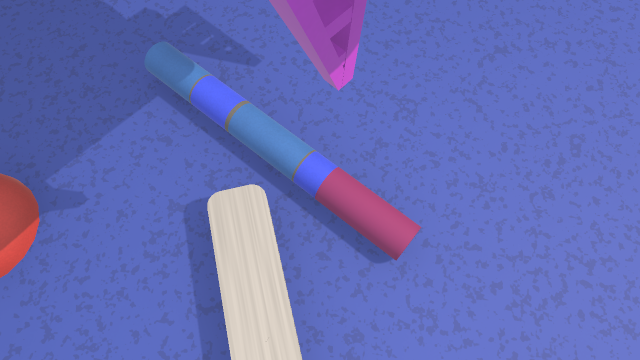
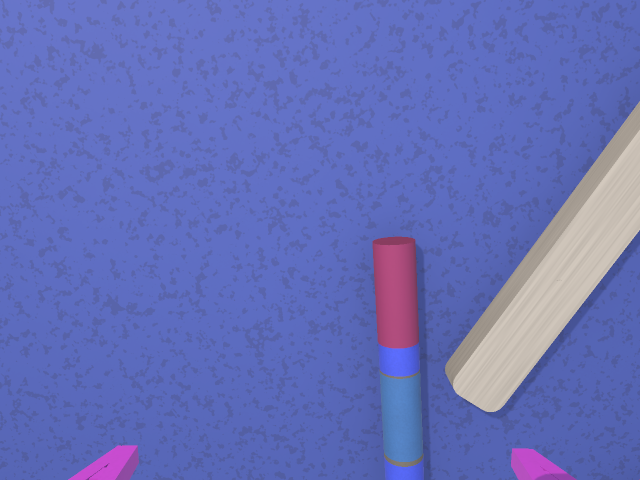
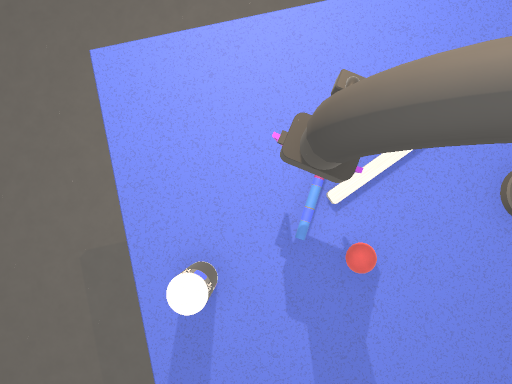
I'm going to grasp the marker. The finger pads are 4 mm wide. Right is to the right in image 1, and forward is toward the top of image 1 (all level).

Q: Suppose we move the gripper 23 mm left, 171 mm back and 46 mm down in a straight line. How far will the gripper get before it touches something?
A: All the way
